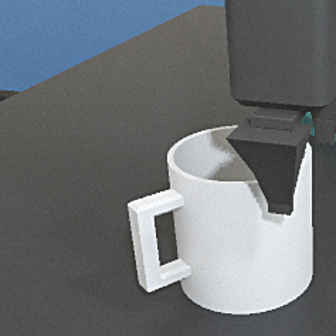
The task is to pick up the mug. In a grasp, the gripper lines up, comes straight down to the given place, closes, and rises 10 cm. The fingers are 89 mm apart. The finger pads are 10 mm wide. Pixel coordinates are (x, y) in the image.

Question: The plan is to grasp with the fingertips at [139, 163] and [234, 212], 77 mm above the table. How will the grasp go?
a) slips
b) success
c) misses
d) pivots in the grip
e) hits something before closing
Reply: a
